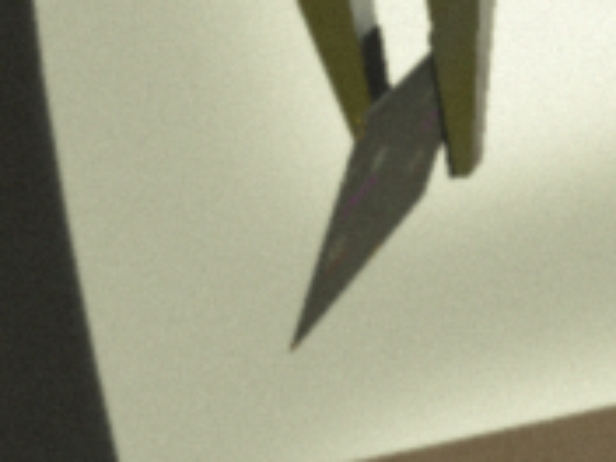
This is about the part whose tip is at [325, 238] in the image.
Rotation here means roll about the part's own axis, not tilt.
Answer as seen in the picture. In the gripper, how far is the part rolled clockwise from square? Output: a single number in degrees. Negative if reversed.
25
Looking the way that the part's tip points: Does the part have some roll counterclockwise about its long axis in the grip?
Yes
